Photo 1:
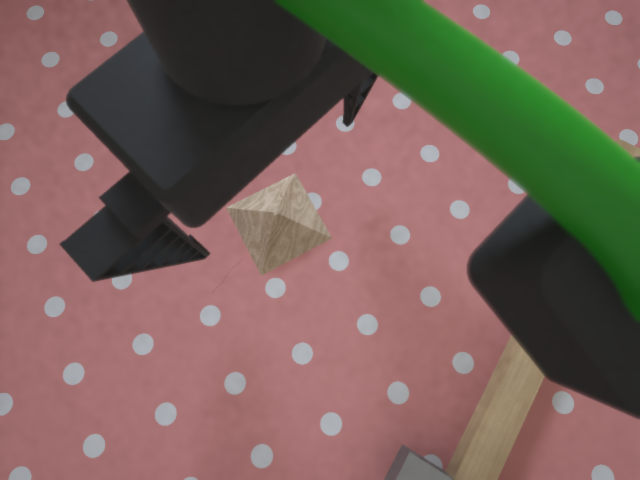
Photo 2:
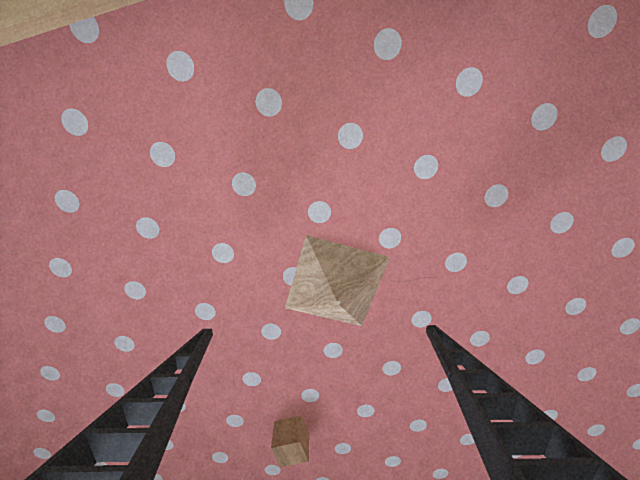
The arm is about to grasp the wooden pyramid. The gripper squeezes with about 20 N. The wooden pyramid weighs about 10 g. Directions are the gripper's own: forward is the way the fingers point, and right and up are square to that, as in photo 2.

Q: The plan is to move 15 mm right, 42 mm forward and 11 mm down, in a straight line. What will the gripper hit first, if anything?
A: The table

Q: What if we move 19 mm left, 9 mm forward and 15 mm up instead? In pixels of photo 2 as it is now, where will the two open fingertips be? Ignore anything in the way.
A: (175, 295) and (385, 292)

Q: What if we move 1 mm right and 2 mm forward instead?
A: (216, 329) and (427, 326)

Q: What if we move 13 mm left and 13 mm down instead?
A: (190, 353) and (397, 350)
